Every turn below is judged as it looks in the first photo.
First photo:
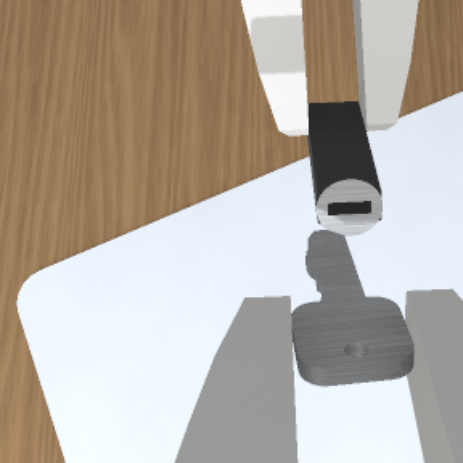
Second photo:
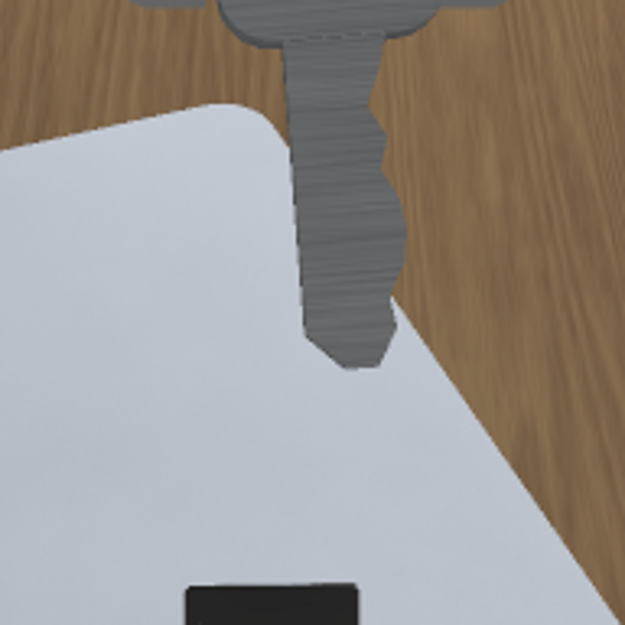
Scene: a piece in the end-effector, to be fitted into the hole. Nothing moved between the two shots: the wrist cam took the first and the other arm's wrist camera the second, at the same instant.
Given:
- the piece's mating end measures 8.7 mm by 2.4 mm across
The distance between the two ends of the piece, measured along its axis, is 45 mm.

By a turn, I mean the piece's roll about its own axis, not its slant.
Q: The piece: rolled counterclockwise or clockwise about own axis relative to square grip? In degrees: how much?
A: 0°
